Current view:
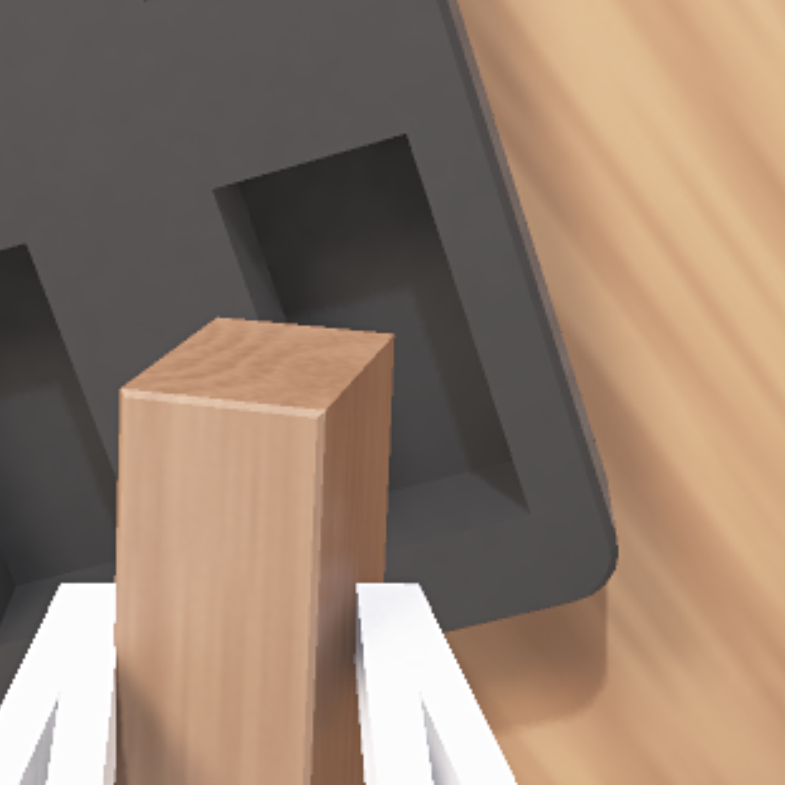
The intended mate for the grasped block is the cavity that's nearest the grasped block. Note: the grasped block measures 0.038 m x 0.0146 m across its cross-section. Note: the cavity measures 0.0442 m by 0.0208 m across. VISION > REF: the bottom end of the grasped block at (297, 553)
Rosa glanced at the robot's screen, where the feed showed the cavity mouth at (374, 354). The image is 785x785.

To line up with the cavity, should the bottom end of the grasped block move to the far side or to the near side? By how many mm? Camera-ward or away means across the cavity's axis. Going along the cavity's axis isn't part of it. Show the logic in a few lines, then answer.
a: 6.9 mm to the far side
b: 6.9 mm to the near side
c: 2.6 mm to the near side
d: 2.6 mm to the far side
Leading end at (297, 553), cavity at (374, 354)
Gap along the axis ≈ 46.8 mm
Pushed straight in, it lands at (330, 326)
Its miss has a component of 22.9 px to the near side
Scale that way ≈ 8.84 px/mm
Offset = 22.9 / 8.84 = 2.6 mm
=> d

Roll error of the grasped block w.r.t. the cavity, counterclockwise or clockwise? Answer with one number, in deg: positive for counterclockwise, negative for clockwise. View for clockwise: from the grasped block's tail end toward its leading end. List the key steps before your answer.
Across its leading end, its midline runs from (216, 543) to (380, 564)
Matched to the cavity, that would run from (220, 569) to (376, 537)
So it's rolled about 19° clockwise
=> -19

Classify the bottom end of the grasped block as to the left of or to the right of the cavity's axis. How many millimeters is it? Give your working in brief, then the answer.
Leading end at (297, 553), cavity at (374, 354)
Gap along the axis ≈ 46.8 mm
Pushed straight in, it lands at (330, 326)
Its miss has a component of 46.2 px left
Scale that way ≈ 9.63 px/mm
Offset = 46.2 / 9.63 = 4.8 mm
=> left, 4.8 mm

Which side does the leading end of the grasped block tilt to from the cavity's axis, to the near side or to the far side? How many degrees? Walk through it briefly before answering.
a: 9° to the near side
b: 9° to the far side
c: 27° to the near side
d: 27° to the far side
Leading end at (297, 553)
20 mm back along its center line: (229, 643)
If it were straight, that would be at (276, 694)
The difference has a component of 39.4 px to the near side
At about 12.16 px/mm, that's 39.4 / 12.16 = 3.2 mm
Its tail end leans asin(3.2 / 20) = 9° that way, so its leading end points to the far side
=> b

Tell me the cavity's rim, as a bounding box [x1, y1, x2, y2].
[211, 133, 530, 560]

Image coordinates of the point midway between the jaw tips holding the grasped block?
(239, 621)

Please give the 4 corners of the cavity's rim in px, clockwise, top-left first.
(211, 189), (406, 133), (530, 514), (343, 560)

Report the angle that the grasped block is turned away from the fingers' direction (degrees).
21°

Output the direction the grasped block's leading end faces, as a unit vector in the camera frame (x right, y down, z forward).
[0.27, -0.10, 0.96]

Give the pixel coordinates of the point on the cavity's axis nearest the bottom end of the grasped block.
(352, 589)
